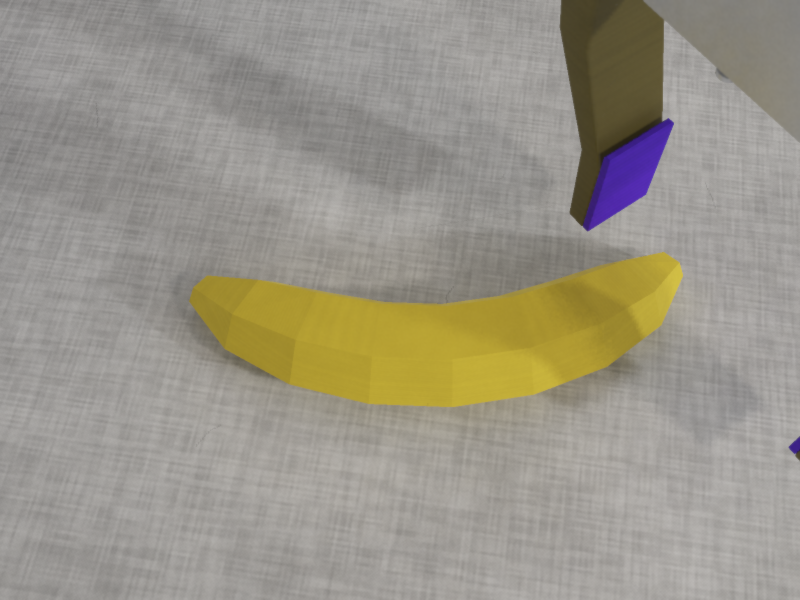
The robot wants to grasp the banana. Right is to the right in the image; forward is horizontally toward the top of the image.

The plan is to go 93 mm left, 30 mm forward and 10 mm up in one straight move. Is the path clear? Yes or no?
Yes
